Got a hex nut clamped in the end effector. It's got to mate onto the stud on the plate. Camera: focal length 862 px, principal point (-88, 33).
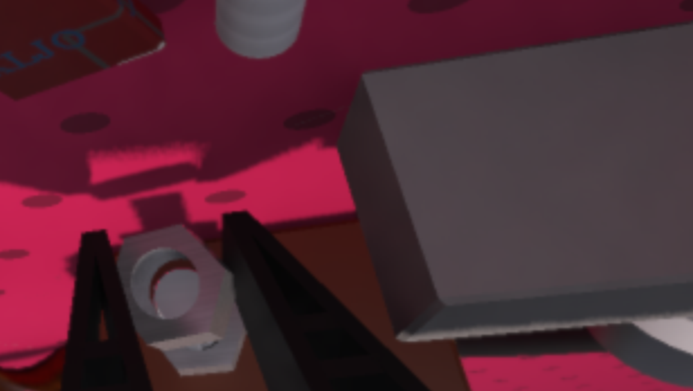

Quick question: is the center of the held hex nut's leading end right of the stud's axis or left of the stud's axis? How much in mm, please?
0.0 mm
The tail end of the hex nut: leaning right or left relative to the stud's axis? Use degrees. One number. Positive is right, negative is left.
-12
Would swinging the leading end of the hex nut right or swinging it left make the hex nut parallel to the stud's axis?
left
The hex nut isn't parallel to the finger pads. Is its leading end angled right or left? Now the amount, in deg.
right, 23°
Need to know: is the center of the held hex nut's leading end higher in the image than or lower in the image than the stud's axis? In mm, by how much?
0.0 mm
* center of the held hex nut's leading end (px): (181, 292)
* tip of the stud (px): (184, 297)
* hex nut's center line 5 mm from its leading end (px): (169, 285)
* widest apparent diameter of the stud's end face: 64 px
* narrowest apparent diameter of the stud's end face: 59 px
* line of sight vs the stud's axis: 12°
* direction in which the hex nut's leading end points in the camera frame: [0.54, 0.39, 0.75]
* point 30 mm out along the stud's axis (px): (155, 235)
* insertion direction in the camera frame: [0.35, 0.46, 0.82]
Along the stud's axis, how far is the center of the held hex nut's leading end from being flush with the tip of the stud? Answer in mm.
Unclear when looking along the axis: probably 0 to 12 mm. A side view would settle it.
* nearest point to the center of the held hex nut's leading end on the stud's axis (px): (181, 292)
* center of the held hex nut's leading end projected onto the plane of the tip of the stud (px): (184, 297)
